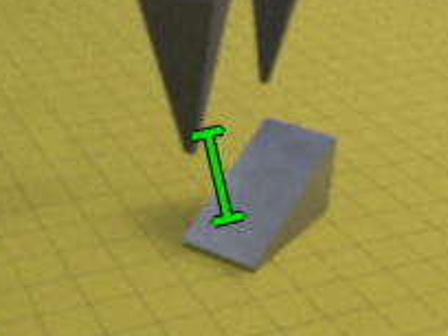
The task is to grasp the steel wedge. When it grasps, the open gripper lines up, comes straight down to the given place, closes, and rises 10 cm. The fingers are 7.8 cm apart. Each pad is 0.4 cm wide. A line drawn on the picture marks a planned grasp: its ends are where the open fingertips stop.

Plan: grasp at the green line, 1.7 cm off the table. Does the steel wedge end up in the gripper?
No
